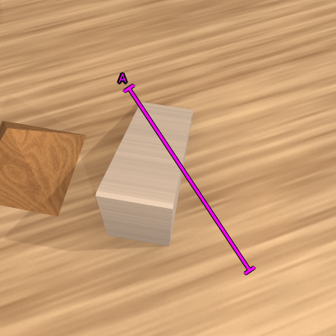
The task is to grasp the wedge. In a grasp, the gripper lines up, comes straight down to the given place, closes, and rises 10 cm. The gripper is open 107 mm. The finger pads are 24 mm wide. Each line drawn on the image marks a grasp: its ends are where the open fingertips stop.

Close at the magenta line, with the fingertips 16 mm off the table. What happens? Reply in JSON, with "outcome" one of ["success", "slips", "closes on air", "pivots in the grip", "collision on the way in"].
{"outcome": "slips"}
